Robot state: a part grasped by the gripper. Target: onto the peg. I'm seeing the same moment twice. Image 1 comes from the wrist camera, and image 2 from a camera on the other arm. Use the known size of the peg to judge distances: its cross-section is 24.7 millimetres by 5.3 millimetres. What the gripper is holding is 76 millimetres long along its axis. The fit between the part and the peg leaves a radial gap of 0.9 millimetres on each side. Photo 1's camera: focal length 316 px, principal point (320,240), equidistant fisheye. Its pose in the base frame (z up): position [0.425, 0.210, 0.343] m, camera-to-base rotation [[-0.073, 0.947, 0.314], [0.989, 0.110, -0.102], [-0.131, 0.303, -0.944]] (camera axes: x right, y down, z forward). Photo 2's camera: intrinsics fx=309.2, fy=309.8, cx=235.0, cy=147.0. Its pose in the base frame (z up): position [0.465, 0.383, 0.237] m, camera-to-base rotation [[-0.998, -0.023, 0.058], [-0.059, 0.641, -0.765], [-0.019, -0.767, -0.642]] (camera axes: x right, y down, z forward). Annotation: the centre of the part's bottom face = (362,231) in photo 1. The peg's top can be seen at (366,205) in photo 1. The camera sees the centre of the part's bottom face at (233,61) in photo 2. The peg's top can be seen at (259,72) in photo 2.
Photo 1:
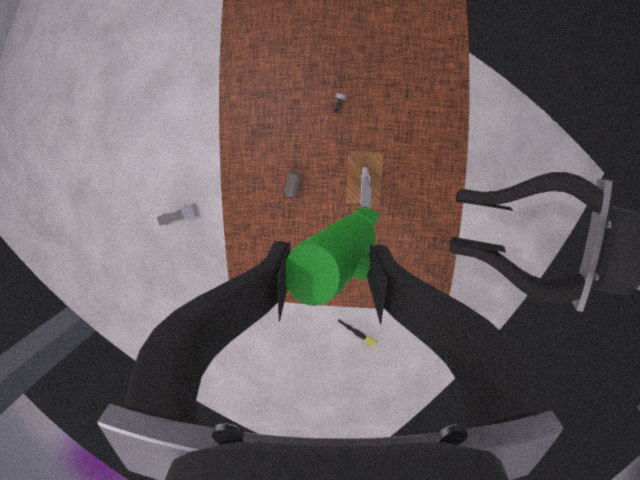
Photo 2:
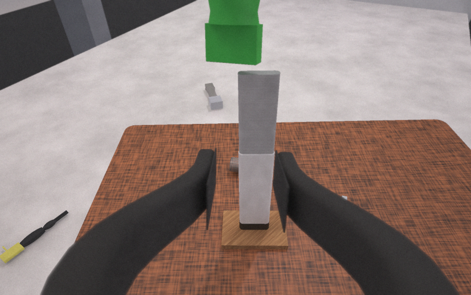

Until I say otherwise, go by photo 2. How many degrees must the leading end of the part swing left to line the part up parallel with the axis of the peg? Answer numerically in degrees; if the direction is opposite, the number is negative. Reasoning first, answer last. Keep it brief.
Leading end at (233,61)
30 mm back along its center line: (233,4)
If it were straight, that would be at (232,6)
The difference has a component of 1.4 px right
At about 1.92 px/mm, that's 1.4 / 1.92 = 0.7 mm
Its rear end leans asin(0.7 / 30) = 1° that way, so its leading end points left
Final answer: -1

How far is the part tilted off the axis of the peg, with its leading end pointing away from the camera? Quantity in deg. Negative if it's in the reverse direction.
-15

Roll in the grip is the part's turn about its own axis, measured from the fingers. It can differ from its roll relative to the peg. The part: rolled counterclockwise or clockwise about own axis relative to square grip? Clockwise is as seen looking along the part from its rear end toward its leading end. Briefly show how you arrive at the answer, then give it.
Across its leading end, its midline runs from (209,60) to (258,63)
Square in the fingers, that would run from (206,61) to (259,62)
So it's rolled about 19° clockwise
Final answer: Clockwise

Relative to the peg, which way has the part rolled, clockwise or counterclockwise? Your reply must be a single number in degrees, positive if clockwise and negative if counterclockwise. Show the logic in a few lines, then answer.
Across its leading end, its midline runs from (209,60) to (258,63)
Matched to the peg, that would run from (207,61) to (259,62)
So it's rolled about 19° clockwise
Final answer: 19
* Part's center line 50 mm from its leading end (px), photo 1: (333,256)
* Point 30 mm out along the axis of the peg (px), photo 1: (366,217)
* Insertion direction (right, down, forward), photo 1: [0.13, -0.30, 0.94]
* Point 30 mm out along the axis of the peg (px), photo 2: (260,19)
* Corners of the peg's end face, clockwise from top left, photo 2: (238,70), (279,70), (280,74), (238,74)
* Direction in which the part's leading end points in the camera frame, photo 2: [-0.01, 0.91, 0.42]
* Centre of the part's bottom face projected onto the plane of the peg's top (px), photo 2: (233,71)
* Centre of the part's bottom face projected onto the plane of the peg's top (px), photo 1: (362,228)
